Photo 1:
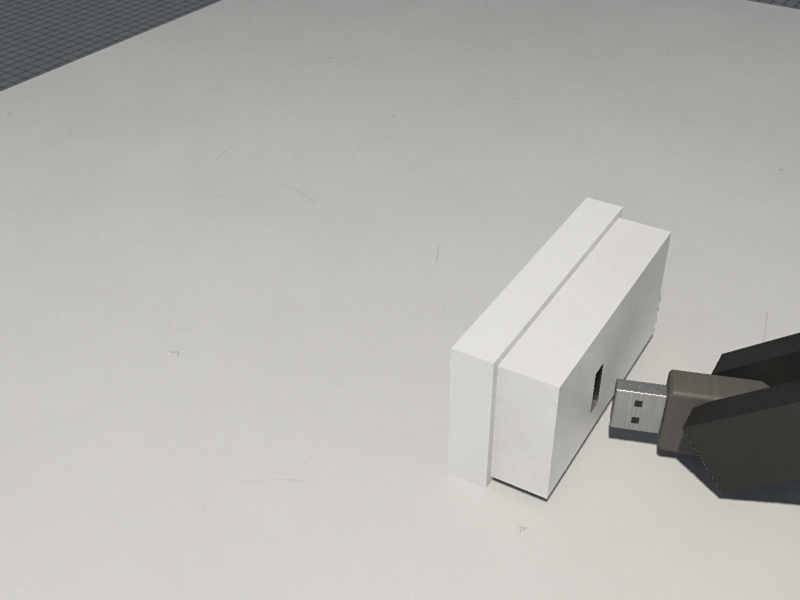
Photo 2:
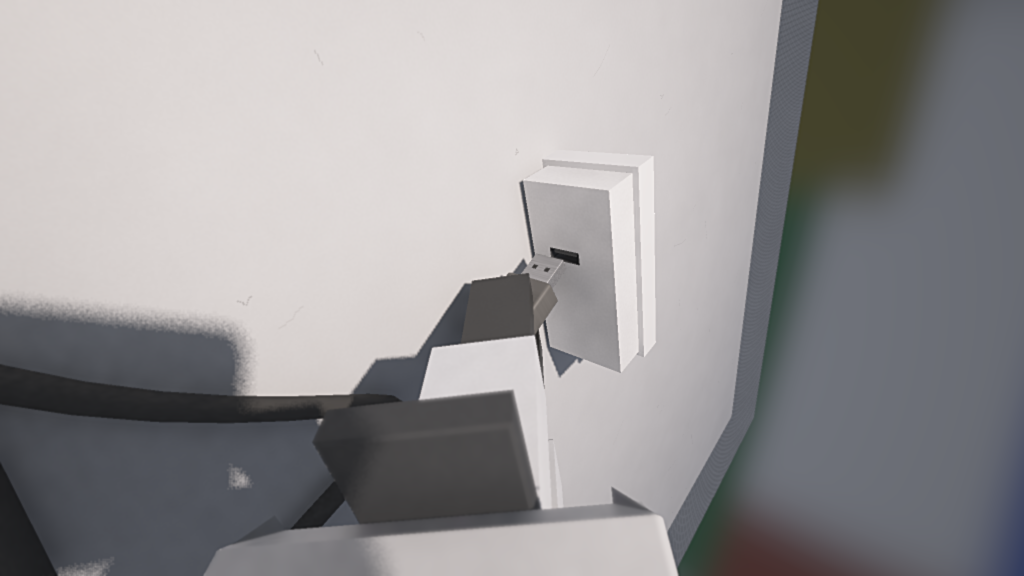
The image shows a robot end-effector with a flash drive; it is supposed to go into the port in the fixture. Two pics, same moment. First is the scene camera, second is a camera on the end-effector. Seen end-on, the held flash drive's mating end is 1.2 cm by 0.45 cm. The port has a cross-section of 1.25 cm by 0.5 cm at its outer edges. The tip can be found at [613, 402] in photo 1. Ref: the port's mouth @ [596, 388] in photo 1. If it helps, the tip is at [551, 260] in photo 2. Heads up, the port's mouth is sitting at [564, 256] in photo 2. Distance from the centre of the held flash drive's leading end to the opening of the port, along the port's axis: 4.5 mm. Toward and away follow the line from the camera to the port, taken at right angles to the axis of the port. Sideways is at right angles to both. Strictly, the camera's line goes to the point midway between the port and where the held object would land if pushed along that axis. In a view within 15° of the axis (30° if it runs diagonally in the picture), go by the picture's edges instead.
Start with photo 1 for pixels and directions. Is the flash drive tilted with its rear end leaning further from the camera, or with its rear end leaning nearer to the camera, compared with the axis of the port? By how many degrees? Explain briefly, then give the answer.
If it were straight, the flash drive would be seen about 78° from end-on
It's seen about 94° from end-on
Its rear end leans 94 - 78 = 16° further from the camera, so its tip points nearer to the camera
=> Further, 16 deg
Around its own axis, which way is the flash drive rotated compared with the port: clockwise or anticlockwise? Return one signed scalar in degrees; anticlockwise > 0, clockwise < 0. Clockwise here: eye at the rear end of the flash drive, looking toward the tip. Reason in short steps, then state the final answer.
Across its tip, its midline runs from [609, 421] to [616, 383]
Matched to the port, that would run from [609, 421] to [616, 383]
So it's rolled about 0°
=> 0
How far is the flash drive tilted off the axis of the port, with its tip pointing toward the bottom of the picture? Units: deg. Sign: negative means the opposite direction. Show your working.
Tip at [613, 402]
10 mm back along its center line: [655, 408]
If it were straight, that would be at [652, 416]
The difference has a component of 8.5 px toward the top of the picture
At about 4.17 px/mm, that's 8.5 / 4.17 = 2.0 mm
Its rear end leans asin(2.0 / 10) = 12° that way, so its tip points toward the bottom of the picture
=> 12
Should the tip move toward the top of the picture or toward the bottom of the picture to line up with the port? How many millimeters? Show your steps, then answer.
Tip at [613, 402], port at [596, 388]
Gap along the axis ≈ 4.5 mm
Pushed straight in, it lands at [595, 396]
Its miss has a component of 8.1 px toward the bottom of the picture
Scale that way ≈ 4.1 px/mm
Offset = 8.1 / 4.1 = 2.0 mm
=> Up, 2.0 mm
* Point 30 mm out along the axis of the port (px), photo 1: [719, 431]
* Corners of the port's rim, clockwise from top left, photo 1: [603, 362], [597, 402], [590, 413], [595, 374]
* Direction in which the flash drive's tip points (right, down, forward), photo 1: [-0.98, -0.12, 0.16]
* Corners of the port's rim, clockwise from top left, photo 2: [549, 246], [578, 253], [579, 265], [551, 258]
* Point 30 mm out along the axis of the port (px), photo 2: [511, 299]
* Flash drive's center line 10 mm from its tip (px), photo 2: [536, 281]
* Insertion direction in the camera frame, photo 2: [0.63, -0.50, 0.60]
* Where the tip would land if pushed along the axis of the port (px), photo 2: [558, 254]
